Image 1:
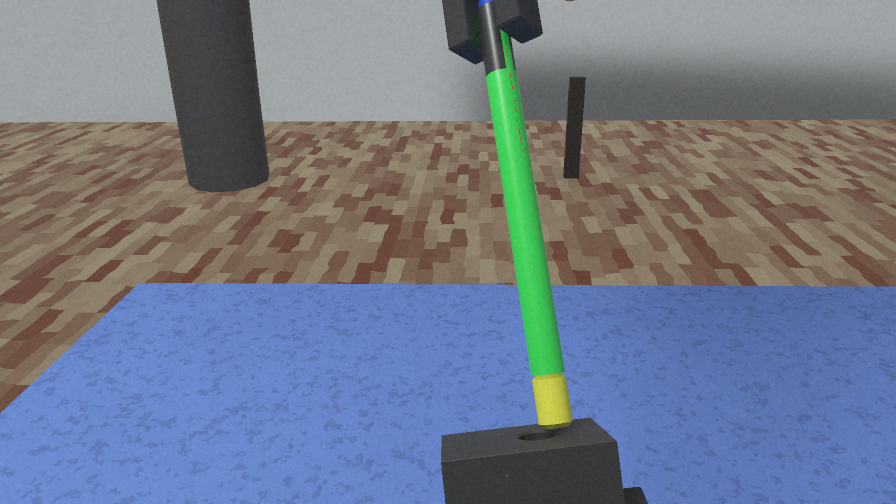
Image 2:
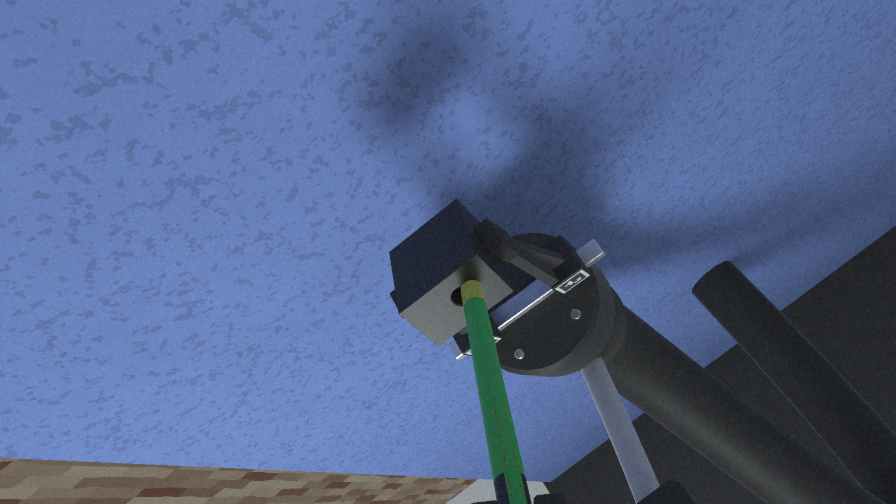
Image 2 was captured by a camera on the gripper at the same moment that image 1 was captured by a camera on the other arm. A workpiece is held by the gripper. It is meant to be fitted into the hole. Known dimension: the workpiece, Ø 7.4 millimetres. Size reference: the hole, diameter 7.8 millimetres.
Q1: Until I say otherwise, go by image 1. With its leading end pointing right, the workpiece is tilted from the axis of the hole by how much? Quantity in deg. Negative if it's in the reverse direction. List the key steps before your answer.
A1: Leading end at (556, 426)
50 mm back along its center line: (521, 203)
If it were straight, that would be at (528, 197)
The difference has a component of 7.7 px left
At about 4.47 px/mm, that's 7.7 / 4.47 = 1.7 mm
Its rear end leans asin(1.7 / 50) = 2° that way, so its leading end points right
So: 2
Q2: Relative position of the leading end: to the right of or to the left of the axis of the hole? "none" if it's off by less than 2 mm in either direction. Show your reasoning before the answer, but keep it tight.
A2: Leading end at (556, 426), hole at (536, 434)
Gap along the axis ≈ 0.9 mm
Pushed straight in, it lands at (556, 430)
Its miss has a component of 20.5 px right
Scale that way ≈ 4.7 px/mm
Offset = 20.5 / 4.7 = 4.4 mm
So: Right
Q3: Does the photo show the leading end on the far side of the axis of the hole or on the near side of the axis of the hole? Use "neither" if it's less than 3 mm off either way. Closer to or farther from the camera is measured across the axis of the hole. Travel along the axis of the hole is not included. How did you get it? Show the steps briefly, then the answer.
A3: Image 1: leading end at (556, 426), hole at (536, 434)
Image 2: leading end at (471, 287), hole at (462, 296)
Let g be the gap along the axis, d the offset away from image 1's camera, and s the offset to the right in image 1
s ≈ 4.4 mm
In image 1 it looks 1.3 mm out along the axis: 0.97 g + 0.24 d = 1.3
In image 2 it looks -1.9 mm out along the axis: 0.63 g - 0.74 d - 0.23 s = -1.9
Solving: g = 0.9 mm, d = 1.9 mm
So: neither
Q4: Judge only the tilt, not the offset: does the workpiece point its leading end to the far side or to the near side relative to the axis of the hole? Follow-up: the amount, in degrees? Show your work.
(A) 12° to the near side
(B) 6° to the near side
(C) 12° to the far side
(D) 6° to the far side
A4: If it were straight, the workpiece would be seen about 77° from end-on
It's seen about 83° from end-on
Its rear end leans 83 - 77 = 6° to the far side, so its leading end points to the near side
So: B
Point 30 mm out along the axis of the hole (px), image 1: (520, 294)
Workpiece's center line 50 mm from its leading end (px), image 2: (491, 387)
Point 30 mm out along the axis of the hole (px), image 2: (480, 356)
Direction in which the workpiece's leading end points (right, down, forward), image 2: [-0.09, -0.48, 0.87]
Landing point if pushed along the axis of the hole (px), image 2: (470, 286)
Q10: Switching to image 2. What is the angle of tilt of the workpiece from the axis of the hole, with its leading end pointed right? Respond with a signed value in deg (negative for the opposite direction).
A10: 4
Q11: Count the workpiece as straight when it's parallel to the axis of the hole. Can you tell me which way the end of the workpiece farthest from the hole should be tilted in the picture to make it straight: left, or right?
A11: Right
